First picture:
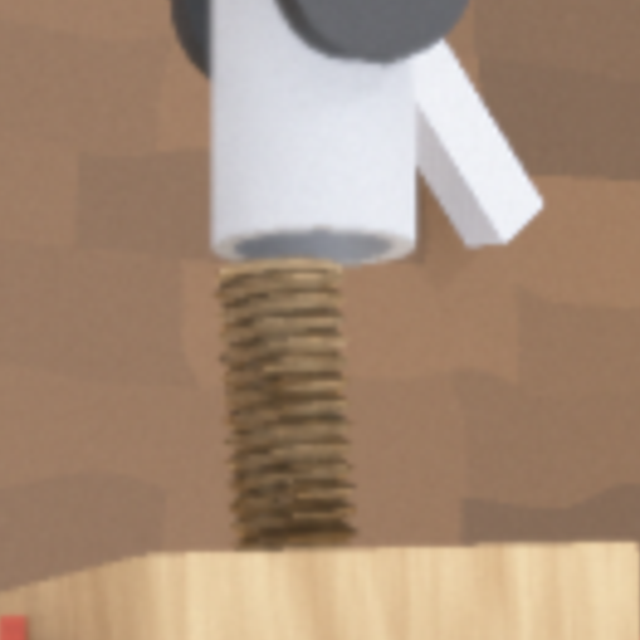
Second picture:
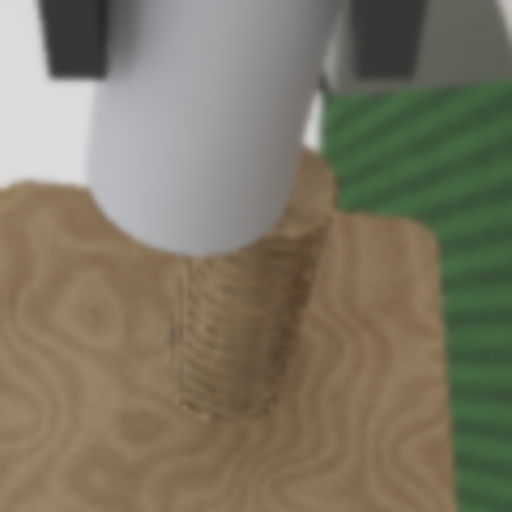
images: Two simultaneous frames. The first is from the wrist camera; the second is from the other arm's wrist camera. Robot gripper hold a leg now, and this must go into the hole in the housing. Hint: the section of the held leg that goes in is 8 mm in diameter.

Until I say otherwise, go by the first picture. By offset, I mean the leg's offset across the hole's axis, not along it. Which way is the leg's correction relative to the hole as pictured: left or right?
Right
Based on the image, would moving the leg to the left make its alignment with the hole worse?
Yes
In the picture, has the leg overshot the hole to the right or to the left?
It has overshot to the left.
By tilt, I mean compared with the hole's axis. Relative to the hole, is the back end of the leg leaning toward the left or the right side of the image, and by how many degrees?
Toward the right side, 3.0 degrees
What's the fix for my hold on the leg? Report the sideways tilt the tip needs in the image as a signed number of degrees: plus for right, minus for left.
3.0°
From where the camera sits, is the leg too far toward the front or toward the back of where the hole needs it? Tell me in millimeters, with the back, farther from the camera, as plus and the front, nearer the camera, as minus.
+4.4 mm
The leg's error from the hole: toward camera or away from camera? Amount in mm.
Away from camera, 4.4 mm.
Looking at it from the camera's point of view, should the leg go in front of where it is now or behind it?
front
